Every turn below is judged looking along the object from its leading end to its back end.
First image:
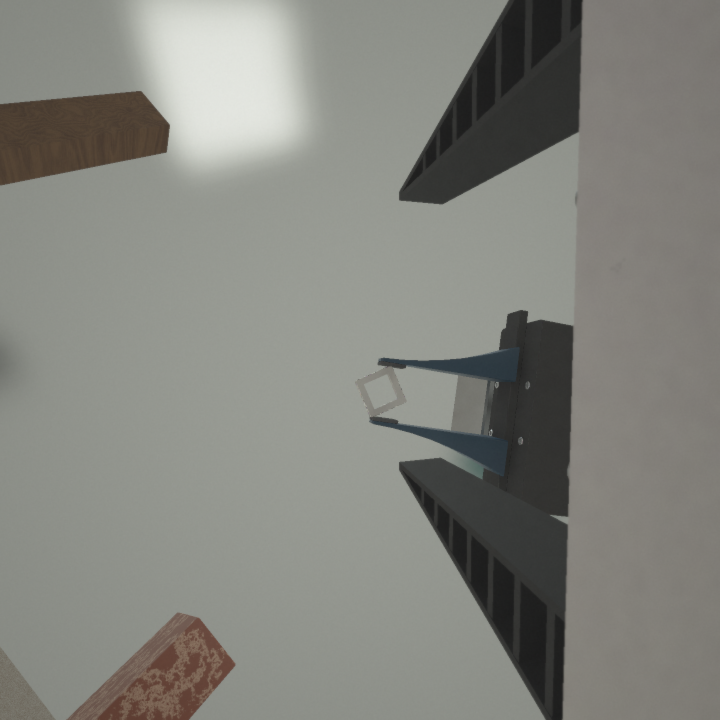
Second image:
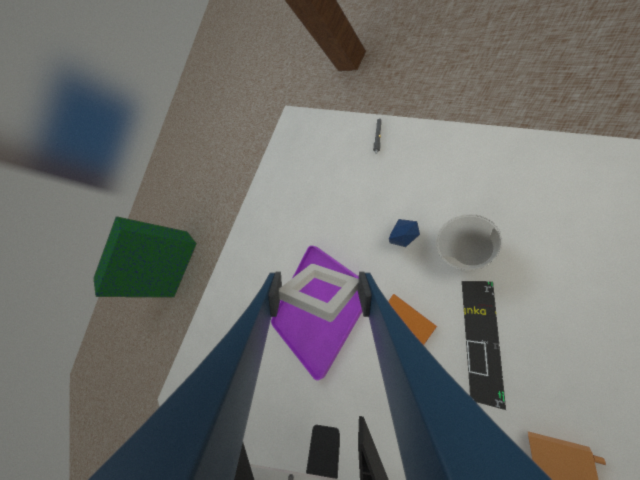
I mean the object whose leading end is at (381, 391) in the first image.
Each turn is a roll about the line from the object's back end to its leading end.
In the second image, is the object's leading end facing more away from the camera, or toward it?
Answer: away
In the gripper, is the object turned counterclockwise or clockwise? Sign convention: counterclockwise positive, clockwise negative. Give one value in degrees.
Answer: 32
